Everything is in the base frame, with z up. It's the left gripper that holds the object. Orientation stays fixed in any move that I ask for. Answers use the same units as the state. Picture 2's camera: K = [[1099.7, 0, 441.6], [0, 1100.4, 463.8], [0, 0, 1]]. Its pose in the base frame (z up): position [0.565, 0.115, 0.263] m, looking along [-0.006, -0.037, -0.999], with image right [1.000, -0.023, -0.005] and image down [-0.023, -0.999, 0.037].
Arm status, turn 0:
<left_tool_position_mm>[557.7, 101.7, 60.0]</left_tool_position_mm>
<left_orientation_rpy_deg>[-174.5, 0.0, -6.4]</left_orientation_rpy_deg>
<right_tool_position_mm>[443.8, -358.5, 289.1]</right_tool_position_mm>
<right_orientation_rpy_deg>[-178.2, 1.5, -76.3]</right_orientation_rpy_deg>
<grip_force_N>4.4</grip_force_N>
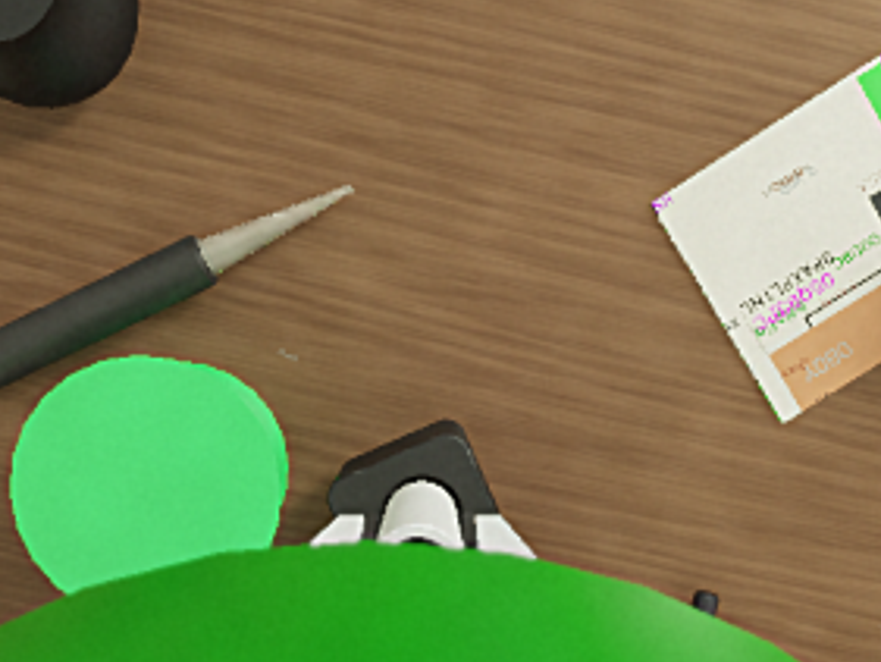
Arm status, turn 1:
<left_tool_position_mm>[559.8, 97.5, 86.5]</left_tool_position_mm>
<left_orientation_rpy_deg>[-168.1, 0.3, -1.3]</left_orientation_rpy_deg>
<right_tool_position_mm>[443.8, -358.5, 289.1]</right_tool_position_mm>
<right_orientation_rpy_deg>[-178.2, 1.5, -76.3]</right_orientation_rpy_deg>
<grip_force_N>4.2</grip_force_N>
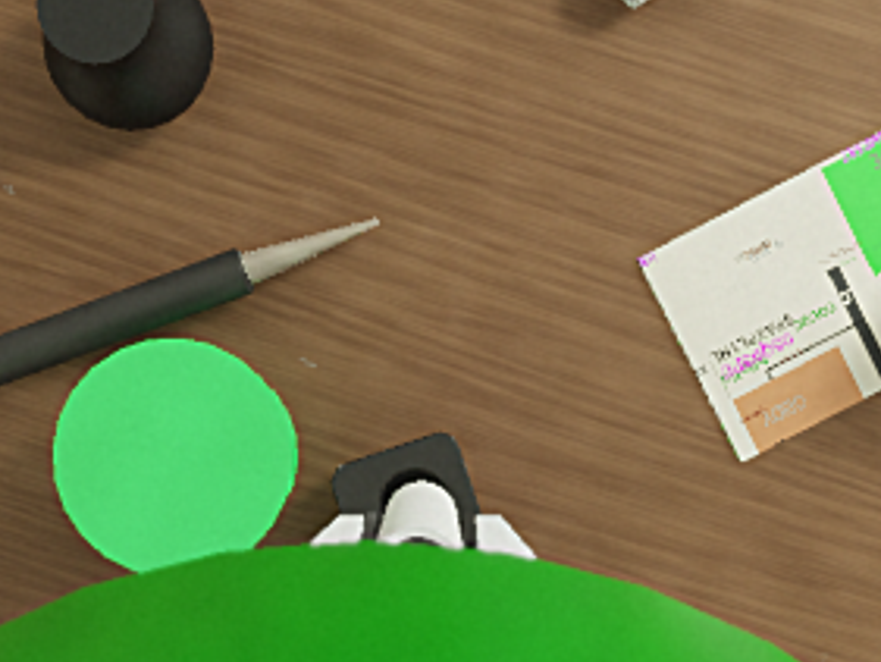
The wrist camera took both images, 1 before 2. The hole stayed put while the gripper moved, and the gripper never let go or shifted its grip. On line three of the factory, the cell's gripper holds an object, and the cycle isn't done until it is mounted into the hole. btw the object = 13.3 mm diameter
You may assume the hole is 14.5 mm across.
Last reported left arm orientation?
[-168.1, 0.3, -1.3]
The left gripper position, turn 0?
[557.7, 101.7, 60.0]
